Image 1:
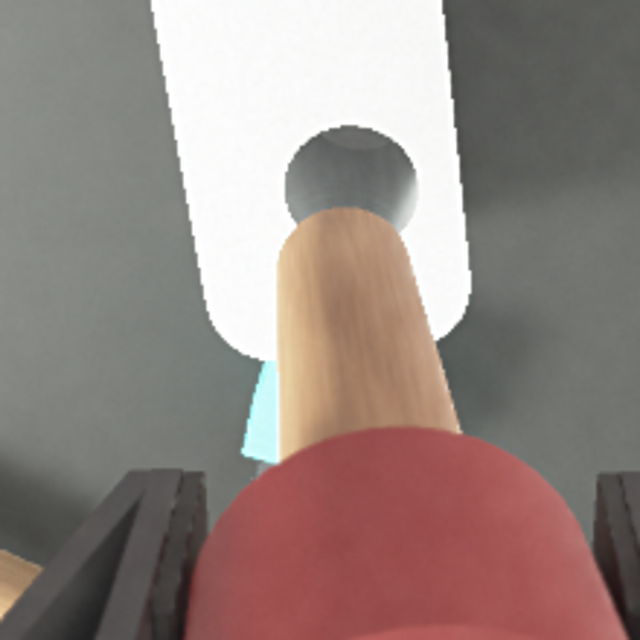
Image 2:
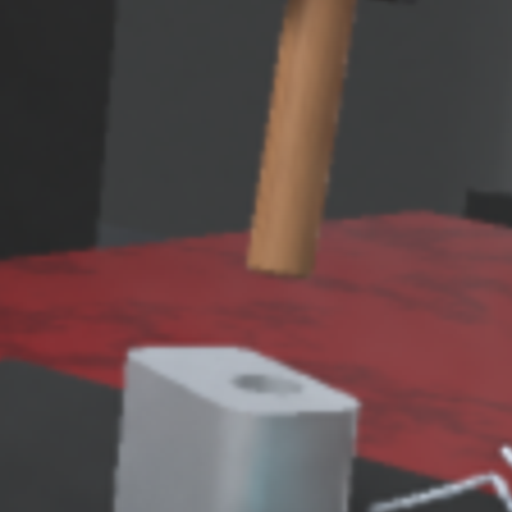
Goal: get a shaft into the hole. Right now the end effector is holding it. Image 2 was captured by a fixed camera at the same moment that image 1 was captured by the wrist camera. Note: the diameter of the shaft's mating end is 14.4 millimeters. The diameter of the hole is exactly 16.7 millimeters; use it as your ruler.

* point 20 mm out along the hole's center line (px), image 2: (277, 295)
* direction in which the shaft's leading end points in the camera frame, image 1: [-0.09, -0.32, 0.94]
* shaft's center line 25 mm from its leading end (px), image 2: (297, 158)
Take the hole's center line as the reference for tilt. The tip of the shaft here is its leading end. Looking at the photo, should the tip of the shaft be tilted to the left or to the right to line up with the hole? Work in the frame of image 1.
To the right.
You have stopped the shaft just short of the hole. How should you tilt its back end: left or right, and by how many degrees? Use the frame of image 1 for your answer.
Left, 5°
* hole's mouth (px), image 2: (267, 384)
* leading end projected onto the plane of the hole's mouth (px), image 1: (351, 189)
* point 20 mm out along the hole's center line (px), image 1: (345, 252)
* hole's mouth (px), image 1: (351, 190)
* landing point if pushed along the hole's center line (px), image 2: (267, 384)
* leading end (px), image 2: (279, 273)
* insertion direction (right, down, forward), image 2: [-0.08, 0.97, 0.25]
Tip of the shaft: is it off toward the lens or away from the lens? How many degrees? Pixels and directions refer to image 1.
Away from the lens, 5°
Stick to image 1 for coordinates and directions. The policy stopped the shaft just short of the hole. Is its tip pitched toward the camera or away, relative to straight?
Its tip is pitched away from the camera.
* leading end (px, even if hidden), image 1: (343, 269)
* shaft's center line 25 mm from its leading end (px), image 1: (356, 359)
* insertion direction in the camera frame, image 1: [0.00, -0.39, 0.92]
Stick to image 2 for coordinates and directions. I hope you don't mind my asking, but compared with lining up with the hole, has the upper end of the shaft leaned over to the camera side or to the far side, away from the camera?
Far side
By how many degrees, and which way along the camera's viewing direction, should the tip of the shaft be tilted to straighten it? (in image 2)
6° away from the camera
